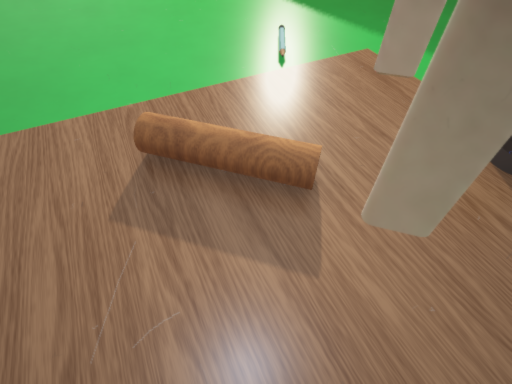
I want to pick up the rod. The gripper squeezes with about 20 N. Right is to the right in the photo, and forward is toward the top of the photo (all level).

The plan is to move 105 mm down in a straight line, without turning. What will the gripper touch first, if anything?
The table
